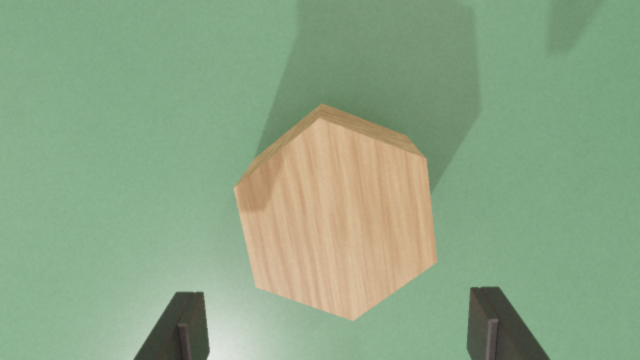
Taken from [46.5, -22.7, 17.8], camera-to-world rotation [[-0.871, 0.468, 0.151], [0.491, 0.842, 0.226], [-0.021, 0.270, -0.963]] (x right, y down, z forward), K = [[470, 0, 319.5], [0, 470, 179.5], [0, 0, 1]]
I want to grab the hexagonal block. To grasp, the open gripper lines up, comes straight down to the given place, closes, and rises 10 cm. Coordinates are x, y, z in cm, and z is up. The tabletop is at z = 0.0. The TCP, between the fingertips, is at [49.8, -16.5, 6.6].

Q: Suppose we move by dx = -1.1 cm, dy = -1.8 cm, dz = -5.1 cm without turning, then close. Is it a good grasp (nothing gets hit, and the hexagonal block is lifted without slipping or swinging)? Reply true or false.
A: true

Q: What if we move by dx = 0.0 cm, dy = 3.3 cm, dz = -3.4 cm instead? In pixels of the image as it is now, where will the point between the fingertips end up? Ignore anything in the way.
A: [379, 338]

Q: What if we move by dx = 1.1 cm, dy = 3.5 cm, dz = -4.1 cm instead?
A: [354, 344]

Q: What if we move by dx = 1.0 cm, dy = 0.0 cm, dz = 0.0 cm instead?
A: [305, 334]

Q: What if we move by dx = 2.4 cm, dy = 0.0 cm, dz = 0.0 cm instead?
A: [260, 356]

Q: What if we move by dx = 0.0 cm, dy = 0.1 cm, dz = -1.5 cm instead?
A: [337, 295]

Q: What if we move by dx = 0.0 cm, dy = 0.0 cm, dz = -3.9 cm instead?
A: [335, 257]

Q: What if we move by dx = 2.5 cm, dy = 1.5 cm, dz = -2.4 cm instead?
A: [291, 346]
